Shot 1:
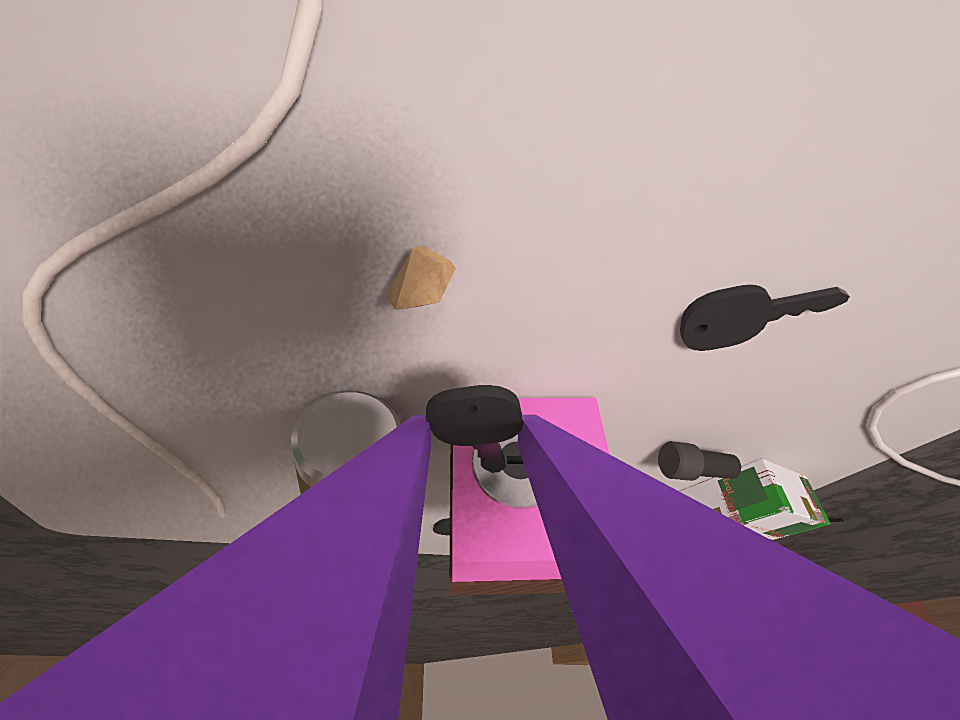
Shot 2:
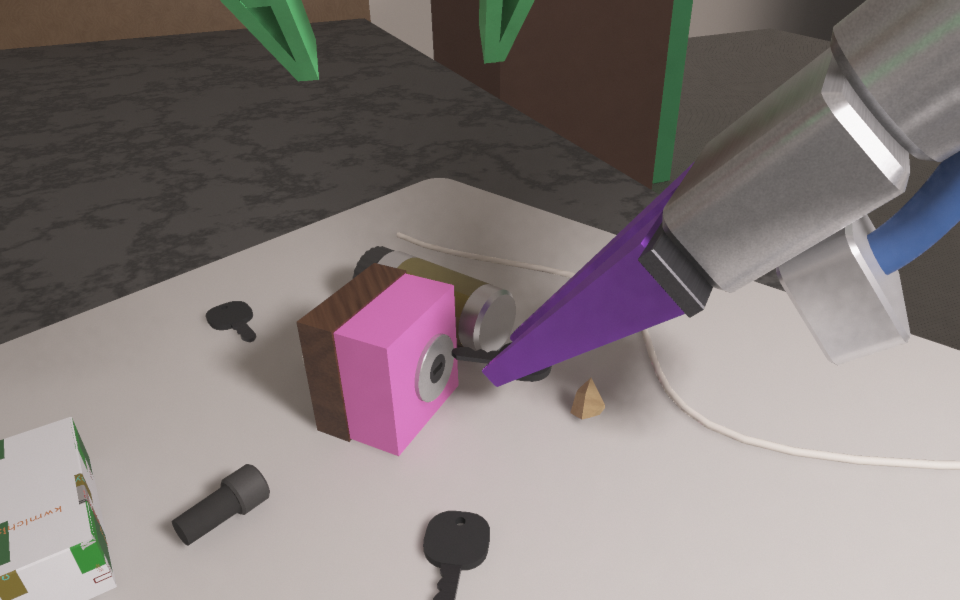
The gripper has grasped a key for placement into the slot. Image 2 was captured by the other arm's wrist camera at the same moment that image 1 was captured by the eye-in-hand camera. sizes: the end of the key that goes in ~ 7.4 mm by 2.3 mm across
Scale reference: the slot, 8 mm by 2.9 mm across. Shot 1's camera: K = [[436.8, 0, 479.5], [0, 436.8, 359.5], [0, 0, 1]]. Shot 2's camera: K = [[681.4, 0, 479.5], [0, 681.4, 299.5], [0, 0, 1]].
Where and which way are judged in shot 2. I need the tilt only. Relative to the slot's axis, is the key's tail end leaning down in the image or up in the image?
up
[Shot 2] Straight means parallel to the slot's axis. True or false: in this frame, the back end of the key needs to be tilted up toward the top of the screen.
False
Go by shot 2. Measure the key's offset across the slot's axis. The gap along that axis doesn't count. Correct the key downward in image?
Yes
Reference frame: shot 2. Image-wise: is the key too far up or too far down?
Too far up
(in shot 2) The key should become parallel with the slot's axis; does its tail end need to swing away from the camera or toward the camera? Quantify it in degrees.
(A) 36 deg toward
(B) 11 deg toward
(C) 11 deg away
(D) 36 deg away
B
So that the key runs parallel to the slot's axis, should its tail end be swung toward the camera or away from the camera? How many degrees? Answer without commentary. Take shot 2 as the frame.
toward, 11 deg
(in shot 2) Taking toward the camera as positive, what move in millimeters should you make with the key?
3 mm
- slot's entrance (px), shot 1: (519,459)
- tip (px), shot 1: (495,469)
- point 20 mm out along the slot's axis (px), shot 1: (527,430)
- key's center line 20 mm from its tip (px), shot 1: (483,440)
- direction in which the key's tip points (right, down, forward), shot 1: [0.19, 0.60, 0.78]
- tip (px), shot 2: (452,352)
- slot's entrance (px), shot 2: (437,368)
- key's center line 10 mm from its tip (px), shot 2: (474,354)
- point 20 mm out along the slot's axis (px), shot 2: (478,380)
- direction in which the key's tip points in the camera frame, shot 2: [-0.97, -0.10, 0.20]
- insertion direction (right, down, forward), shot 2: [-0.89, -0.22, 0.40]
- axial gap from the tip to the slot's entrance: 3 mm
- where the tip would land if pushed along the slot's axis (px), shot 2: (446,350)
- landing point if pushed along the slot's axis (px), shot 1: (494,473)
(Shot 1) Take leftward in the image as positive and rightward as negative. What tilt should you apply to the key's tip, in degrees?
13°
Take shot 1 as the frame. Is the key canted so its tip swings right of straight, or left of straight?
Right
